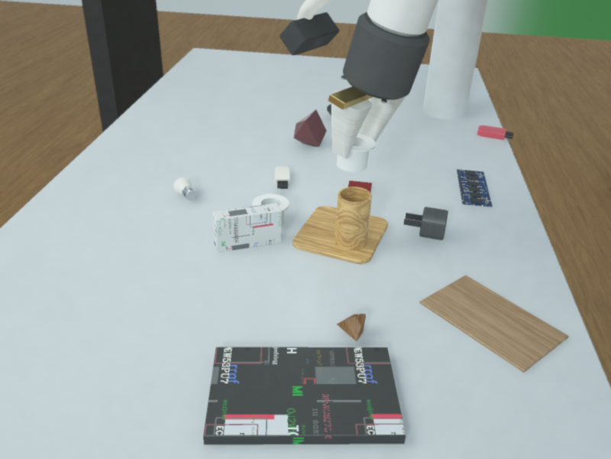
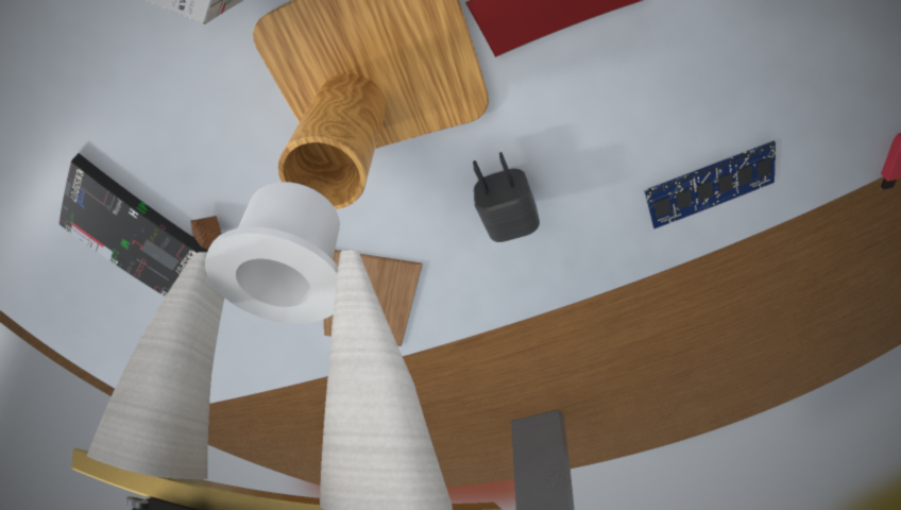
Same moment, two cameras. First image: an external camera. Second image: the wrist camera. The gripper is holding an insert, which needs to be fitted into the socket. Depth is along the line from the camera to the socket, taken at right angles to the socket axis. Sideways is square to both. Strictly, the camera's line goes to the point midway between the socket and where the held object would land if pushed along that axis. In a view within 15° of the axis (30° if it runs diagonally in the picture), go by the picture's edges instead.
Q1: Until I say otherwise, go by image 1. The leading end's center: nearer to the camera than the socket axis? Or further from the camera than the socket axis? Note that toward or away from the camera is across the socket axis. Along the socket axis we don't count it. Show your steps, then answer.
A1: Image 1: leading end at (351, 165), socket at (354, 194)
Image 2: leading end at (293, 219), socket at (320, 176)
Let g be the gap along the axis, d the offset away from image 1's camera, and s the offset to the right in image 1
s ≈ -5.3 mm
In image 1 it looks 26.3 mm out along the axis: 0.88 g + 0.47 d = 26.3
In image 2 it looks 14.3 mm out along the axis: 0.64 g - 0.67 d + 0.37 s = 14.3
Solving: g = 28.4 mm, d = 2.8 mm
So: further

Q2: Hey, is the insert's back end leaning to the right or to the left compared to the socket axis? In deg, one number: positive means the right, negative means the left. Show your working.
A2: Leading end at (351, 165)
20 mm back along its center line: (354, 144)
If it were straight, that would be at (353, 144)
The difference has a component of 0.8 px to the right
At about 1.13 px/mm, that's 0.8 / 1.13 = 0.7 mm
Its back end leans asin(0.7 / 20) = 2° that way, so its leading end points to the left
So: 2
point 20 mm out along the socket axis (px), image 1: (356, 175)
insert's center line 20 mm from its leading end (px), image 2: (275, 274)
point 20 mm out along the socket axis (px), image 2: (306, 215)
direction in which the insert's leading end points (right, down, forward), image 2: [-0.02, -0.76, 0.65]
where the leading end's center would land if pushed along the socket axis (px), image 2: (316, 162)
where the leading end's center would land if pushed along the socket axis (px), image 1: (349, 192)
